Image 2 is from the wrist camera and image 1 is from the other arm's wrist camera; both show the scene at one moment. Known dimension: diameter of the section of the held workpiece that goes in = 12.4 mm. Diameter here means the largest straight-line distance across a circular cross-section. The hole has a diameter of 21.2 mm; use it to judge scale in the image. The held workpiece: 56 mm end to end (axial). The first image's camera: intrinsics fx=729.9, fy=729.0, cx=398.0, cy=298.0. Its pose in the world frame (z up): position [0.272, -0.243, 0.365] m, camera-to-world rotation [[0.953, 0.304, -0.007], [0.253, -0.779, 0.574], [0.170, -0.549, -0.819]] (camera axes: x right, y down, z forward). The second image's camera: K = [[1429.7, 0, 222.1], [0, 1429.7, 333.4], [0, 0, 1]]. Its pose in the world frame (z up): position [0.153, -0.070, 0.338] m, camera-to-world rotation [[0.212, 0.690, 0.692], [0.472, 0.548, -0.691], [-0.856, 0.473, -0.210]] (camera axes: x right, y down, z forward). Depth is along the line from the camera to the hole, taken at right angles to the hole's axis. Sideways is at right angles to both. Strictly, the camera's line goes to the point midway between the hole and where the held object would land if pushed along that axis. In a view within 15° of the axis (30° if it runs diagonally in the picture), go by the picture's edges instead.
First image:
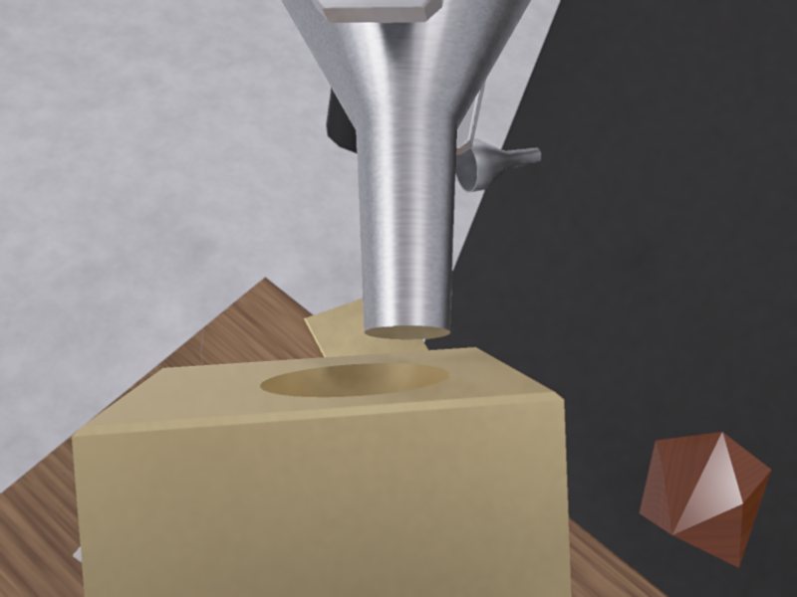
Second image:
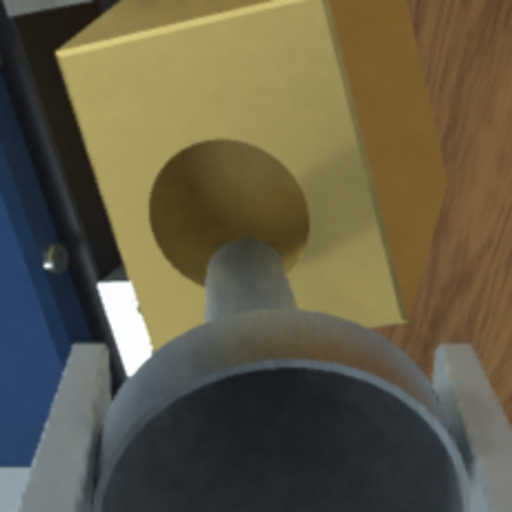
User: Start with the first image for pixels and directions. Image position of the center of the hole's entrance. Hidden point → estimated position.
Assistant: [355, 378]

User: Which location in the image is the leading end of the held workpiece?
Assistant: [407, 332]

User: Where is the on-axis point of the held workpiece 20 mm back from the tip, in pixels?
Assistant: [406, 169]

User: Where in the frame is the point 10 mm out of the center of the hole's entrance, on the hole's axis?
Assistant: [350, 289]

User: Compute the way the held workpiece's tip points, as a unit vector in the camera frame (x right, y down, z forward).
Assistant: [0.00, 0.98, -0.21]

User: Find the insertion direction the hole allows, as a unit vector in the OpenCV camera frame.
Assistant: [0.05, 1.00, 0.06]

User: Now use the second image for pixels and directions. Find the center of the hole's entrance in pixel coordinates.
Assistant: [228, 218]

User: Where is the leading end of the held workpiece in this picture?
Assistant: [245, 274]

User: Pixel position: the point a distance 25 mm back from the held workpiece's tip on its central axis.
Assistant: [259, 367]

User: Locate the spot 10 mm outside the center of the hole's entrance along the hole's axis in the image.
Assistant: [209, 248]

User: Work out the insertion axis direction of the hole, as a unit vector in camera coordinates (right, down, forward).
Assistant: [0.23, -0.43, 0.87]

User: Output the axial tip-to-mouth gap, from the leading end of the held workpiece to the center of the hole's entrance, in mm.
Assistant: 4.5

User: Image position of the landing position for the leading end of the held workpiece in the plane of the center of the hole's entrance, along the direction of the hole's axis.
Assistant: [253, 260]

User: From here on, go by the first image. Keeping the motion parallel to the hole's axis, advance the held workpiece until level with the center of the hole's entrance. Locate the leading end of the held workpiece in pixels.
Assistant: [409, 371]

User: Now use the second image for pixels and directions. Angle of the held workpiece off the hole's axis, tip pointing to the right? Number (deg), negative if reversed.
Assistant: -14

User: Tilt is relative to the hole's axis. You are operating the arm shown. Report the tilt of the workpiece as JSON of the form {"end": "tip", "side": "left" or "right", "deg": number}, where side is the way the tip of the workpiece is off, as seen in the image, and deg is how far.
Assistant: {"end": "tip", "side": "left", "deg": 14}

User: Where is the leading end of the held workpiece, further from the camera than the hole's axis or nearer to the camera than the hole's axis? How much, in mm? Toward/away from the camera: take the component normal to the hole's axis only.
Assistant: 3.3 mm further

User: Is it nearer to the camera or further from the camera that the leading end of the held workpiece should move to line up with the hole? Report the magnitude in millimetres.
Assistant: 3.3 mm nearer
